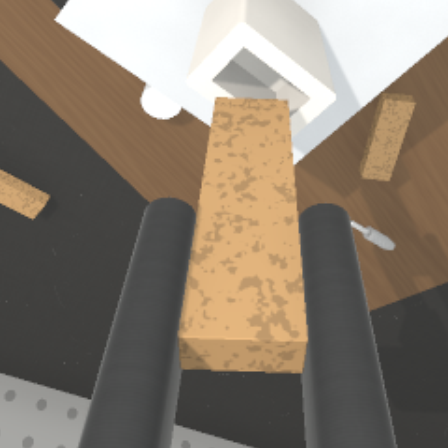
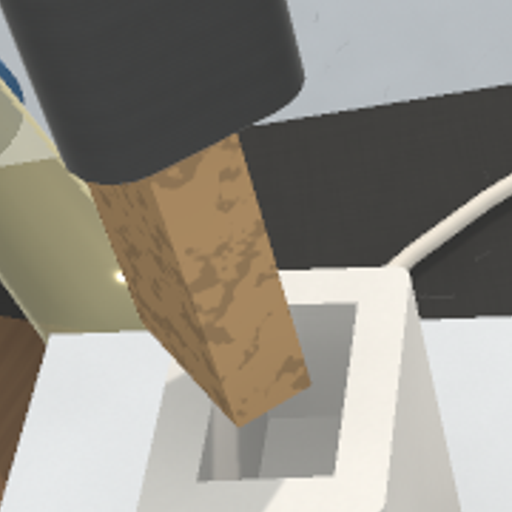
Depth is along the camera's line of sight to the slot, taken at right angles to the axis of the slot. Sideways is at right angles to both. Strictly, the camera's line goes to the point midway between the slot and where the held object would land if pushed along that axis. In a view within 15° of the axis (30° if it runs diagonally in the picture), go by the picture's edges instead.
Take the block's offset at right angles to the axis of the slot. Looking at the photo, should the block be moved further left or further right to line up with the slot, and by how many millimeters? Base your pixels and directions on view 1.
Further right, 2.8 mm
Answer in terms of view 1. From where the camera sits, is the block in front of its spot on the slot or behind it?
behind
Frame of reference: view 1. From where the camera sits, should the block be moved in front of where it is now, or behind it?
in front
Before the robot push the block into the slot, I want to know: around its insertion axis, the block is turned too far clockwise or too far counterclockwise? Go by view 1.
Too far counterclockwise
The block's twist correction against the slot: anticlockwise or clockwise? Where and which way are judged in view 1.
The twist correction is clockwise.
